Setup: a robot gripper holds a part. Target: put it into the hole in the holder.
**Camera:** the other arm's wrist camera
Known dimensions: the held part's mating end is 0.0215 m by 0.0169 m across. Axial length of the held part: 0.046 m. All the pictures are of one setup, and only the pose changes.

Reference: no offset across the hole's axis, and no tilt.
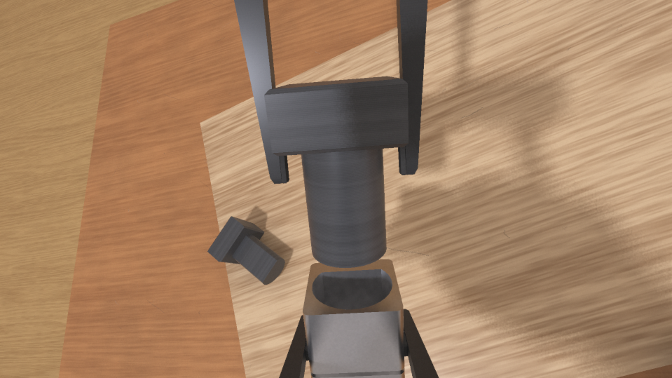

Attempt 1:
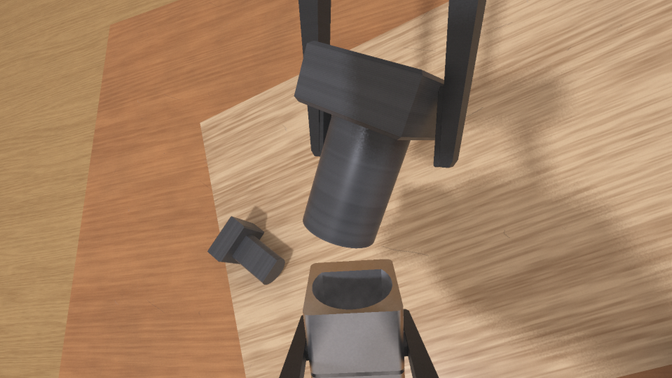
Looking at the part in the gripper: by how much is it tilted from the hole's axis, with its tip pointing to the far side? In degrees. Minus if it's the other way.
+1
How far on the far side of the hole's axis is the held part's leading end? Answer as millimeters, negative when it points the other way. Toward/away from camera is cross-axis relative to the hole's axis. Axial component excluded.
+1.6
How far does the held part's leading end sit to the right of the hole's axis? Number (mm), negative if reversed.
-2.5
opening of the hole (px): (351,283)

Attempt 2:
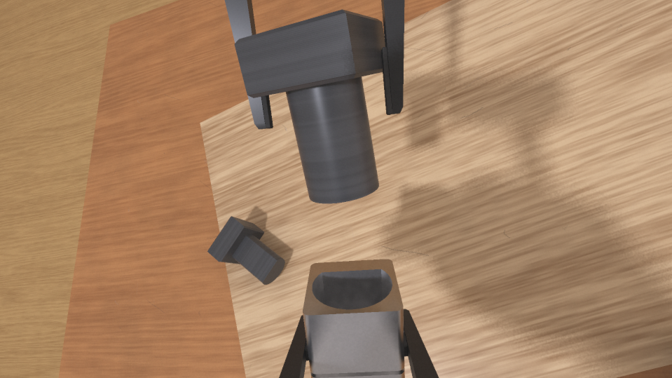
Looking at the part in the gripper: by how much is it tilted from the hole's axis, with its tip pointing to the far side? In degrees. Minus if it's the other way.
-1
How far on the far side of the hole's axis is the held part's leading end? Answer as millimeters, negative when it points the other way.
+10.5
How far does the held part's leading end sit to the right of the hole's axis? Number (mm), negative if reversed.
-0.2
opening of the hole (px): (351,283)

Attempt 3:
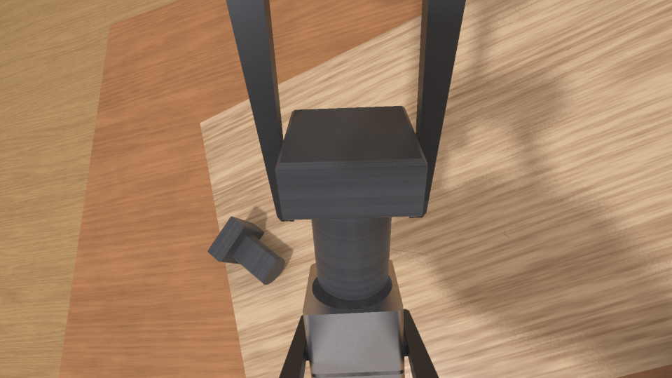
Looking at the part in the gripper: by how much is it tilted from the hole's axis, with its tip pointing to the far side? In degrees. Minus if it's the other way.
+16
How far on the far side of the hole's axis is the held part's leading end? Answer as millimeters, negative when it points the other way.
+2.1
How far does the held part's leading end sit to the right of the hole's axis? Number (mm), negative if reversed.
+0.5
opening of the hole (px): (351,283)

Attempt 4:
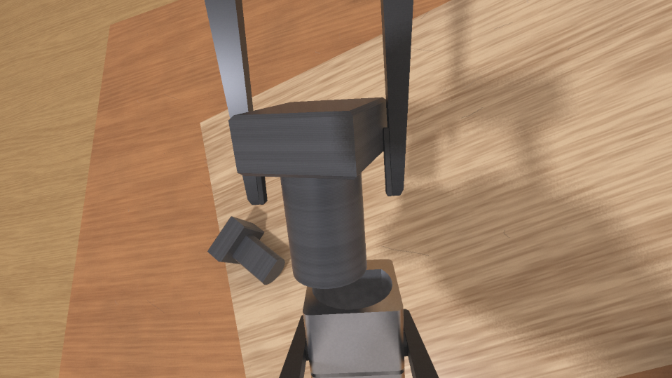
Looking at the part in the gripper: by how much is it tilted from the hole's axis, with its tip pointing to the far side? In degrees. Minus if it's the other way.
0
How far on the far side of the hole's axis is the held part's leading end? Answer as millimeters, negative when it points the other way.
-0.8
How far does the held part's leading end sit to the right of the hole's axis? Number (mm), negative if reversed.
-6.0
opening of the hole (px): (351,283)

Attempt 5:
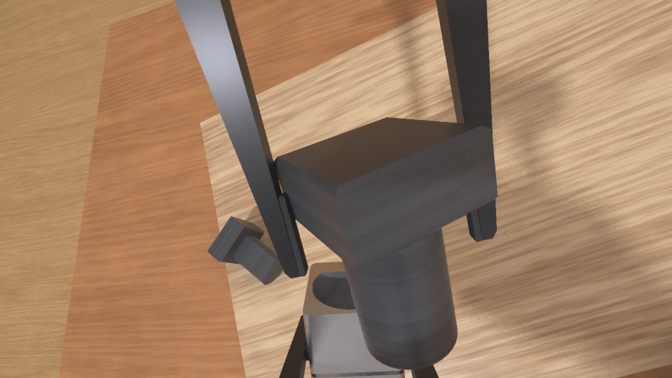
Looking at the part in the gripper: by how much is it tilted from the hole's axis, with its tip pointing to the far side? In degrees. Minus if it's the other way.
+4
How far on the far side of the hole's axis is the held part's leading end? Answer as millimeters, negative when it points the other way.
-22.6
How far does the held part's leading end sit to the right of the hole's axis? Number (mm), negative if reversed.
+14.4
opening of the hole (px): (351,283)

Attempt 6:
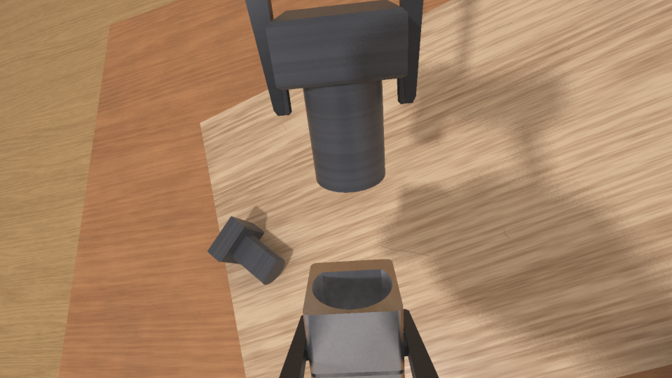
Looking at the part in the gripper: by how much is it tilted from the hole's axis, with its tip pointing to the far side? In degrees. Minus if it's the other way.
+13
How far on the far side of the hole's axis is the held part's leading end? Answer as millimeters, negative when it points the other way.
+14.3
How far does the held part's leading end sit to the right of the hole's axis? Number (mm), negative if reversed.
+2.0
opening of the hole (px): (351,283)

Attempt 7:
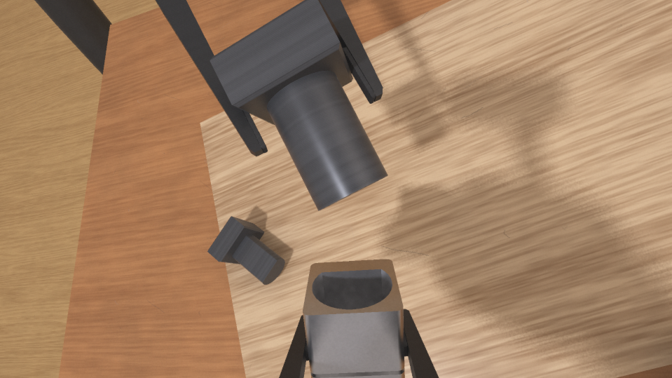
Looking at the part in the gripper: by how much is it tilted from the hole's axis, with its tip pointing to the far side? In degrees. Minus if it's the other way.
-20
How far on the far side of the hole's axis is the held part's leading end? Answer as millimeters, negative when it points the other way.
+0.9
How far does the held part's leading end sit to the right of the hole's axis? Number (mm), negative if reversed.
+2.2
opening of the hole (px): (351,283)
